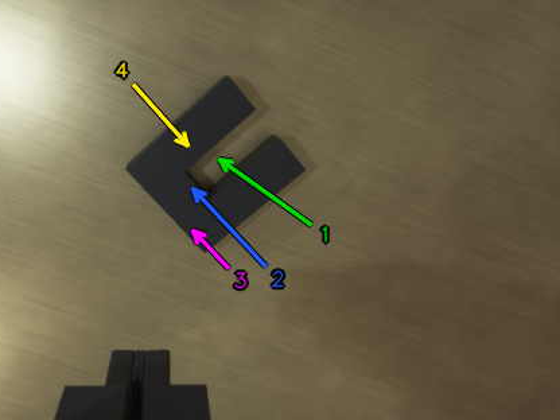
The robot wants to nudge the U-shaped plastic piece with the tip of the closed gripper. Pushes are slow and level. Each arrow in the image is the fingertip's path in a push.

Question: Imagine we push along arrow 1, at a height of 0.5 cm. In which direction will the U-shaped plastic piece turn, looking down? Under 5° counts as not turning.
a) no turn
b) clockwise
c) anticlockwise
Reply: c

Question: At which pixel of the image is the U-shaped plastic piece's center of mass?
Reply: (210, 169)

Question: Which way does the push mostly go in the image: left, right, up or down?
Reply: left

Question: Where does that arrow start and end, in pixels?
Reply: From (310, 224) to (220, 159)
